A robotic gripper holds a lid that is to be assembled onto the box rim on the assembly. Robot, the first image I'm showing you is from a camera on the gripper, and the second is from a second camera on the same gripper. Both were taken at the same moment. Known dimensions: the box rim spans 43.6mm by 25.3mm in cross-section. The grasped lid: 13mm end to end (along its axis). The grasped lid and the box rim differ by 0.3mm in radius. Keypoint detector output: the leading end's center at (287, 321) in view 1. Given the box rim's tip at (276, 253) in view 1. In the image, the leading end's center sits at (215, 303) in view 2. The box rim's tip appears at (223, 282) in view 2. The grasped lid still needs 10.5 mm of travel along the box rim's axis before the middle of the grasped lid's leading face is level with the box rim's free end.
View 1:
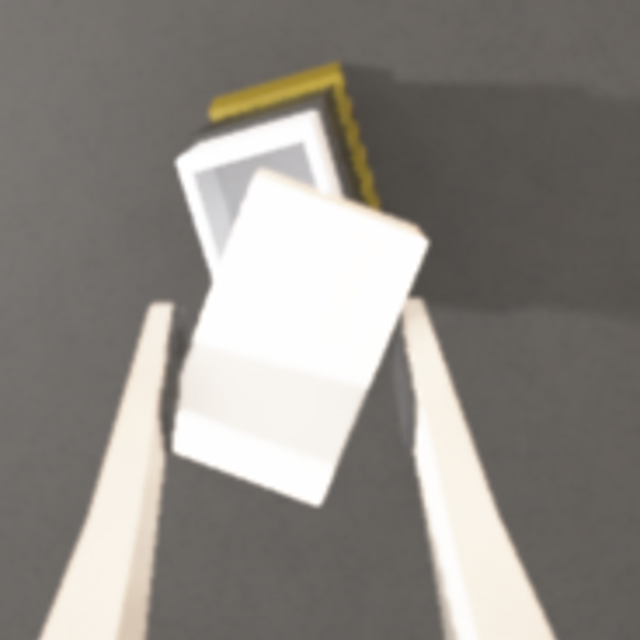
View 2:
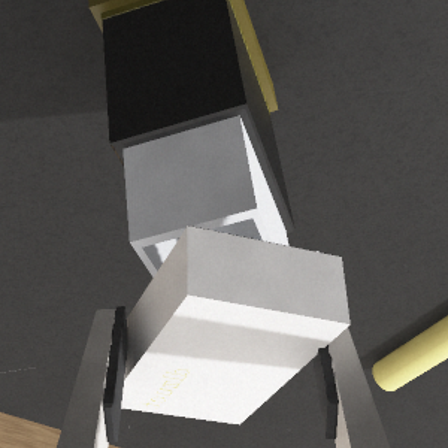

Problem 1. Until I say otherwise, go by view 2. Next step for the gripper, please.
Tilt the lid's back end 6° right, pivoting on its leading end. Turn it 38° counterclockwise, as seen from its back end. Shift the lid 2.2 mm right and 9.7 mm to the far side. Then push it straight on.
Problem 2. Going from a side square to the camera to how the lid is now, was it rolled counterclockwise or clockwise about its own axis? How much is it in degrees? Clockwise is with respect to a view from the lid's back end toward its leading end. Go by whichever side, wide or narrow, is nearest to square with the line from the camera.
22° clockwise
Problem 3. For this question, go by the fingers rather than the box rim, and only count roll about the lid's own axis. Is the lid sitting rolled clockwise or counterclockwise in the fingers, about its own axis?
clockwise
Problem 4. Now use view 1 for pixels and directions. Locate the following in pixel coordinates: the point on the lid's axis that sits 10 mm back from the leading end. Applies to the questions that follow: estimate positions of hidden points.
(288, 338)
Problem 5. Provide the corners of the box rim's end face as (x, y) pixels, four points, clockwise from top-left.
(177, 159), (309, 121), (375, 347), (245, 379)
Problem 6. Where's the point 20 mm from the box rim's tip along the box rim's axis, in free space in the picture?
(264, 282)
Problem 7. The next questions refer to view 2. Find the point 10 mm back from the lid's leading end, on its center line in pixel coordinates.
(216, 351)
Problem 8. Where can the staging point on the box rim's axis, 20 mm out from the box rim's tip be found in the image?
(236, 369)
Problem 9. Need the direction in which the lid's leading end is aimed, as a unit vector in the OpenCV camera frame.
[0.00, -0.80, 0.60]
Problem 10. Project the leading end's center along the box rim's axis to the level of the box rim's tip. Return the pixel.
(209, 258)
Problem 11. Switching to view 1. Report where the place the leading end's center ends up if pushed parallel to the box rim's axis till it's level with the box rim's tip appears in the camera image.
(292, 303)
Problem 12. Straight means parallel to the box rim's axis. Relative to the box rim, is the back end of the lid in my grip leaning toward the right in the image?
Yes
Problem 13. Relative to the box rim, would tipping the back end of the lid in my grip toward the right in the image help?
No
